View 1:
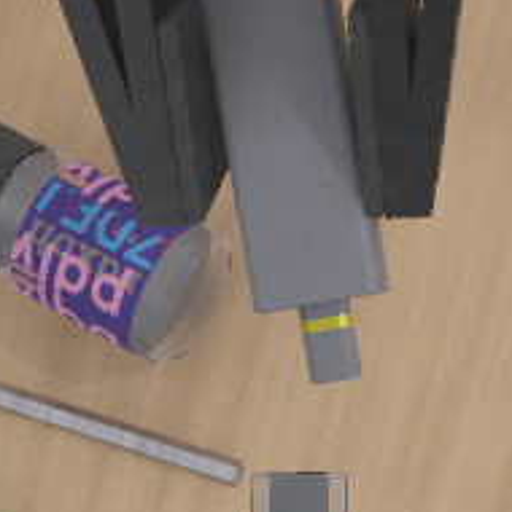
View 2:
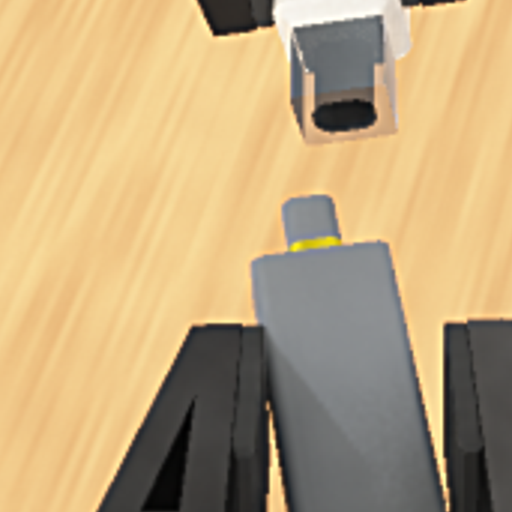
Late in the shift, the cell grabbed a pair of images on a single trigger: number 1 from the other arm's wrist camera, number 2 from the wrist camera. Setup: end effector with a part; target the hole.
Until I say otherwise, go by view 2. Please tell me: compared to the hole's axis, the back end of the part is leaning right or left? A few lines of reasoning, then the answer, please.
Tip at [307, 206]
20 mm back along its center line: [345, 408]
If it were straight, that would be at [307, 414]
The difference has a component of 38.0 px right
At about 12.8 px/mm, that's 38.0 / 12.8 = 3.0 mm
Its back end leans asin(3.0 / 20) = 9° that way, so its tip points left
Answer: right
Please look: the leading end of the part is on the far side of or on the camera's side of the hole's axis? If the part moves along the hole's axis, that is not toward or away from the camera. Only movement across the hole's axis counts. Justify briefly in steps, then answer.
View 2: tip at [307, 206], hole at [344, 116]
View 1: tip at [337, 381], hole at [298, 474]
Let g be the gap along the axis, d the offset away from view 2's camera, and s the offset to the right in view 2
s ≈ -3.3 mm
In view 2 it looks 7.6 mm out along the axis: 0.78 g + 0.62 d + 0.01 s = 7.6
In view 1 it looks 8.2 mm out along the axis: 1.0 g + 0.08 d + 0.02 s = 8.2
Solving: g = 8.1 mm, d = 2.1 mm
Answer: far side
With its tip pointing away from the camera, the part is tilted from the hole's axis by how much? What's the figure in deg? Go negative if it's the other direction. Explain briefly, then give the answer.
If it were straight, the part would be seen about 54° from end-on
It's seen about 53° from end-on
Its back end leans 54 - 53 = 1° towards the camera, so its tip points away from the camera
Answer: 1
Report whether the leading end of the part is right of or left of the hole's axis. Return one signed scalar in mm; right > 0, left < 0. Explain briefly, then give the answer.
Tip at [307, 206], hole at [344, 116]
Gap along the axis ≈ 8.1 mm
Pushed straight in, it lands at [307, 130]
Its miss has a component of 37.6 px left
Scale that way ≈ 11.5 px/mm
Offset = 37.6 / 11.5 = 3.3 mm
Answer: -3.3
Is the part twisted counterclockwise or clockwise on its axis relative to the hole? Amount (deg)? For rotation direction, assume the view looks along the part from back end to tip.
11° clockwise
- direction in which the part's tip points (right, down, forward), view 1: [0.17, 0.98, 0.04]
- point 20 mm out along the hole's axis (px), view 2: [348, 312]
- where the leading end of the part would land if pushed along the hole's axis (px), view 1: [338, 472]
